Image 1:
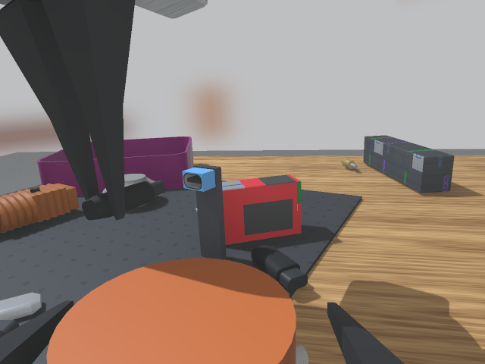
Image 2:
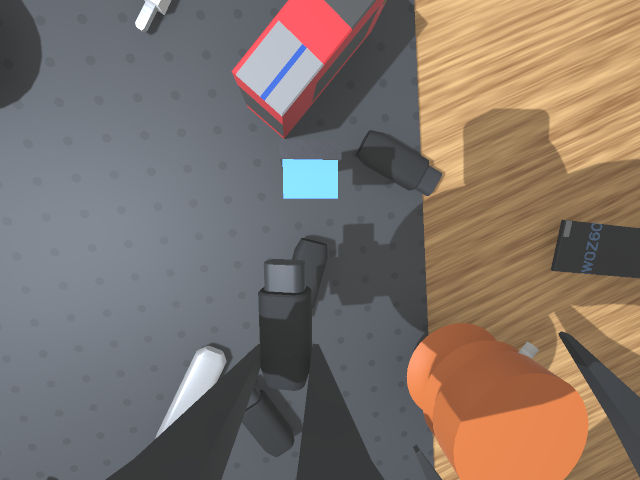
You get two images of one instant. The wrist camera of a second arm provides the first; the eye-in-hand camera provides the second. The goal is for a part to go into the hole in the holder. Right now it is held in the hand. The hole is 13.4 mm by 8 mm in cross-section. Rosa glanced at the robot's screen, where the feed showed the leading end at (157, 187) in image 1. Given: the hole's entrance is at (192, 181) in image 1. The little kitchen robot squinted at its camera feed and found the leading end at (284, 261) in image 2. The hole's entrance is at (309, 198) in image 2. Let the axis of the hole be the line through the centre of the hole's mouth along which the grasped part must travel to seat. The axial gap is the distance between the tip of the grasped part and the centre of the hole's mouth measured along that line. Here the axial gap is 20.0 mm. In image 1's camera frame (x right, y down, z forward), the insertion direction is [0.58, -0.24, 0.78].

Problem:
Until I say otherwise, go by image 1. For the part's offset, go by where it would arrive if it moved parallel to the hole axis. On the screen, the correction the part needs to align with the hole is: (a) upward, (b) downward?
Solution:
(b) downward
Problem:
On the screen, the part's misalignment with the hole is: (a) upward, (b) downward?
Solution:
(a) upward
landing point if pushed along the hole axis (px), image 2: (283, 198)
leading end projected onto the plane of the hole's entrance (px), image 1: (182, 179)
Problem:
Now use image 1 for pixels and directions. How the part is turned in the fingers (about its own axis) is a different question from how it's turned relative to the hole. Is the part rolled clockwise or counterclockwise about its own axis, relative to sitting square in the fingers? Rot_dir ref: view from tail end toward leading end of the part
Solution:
counterclockwise
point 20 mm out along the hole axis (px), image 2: (309, 261)
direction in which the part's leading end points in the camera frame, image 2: [0.00, -0.99, -0.15]
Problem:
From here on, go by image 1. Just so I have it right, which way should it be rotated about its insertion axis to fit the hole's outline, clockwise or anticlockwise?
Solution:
Clockwise
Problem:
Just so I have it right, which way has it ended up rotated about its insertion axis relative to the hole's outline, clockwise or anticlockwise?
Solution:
Anticlockwise
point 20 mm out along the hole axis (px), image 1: (167, 189)
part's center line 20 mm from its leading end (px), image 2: (285, 321)
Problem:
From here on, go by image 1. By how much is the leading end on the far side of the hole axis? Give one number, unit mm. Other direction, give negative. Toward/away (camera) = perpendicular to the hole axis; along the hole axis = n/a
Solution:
7.6
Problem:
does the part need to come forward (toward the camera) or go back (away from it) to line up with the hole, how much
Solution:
forward, 7.6 mm
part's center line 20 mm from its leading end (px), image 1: (128, 197)
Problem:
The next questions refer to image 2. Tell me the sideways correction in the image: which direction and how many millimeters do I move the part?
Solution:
Right, 8.1 mm
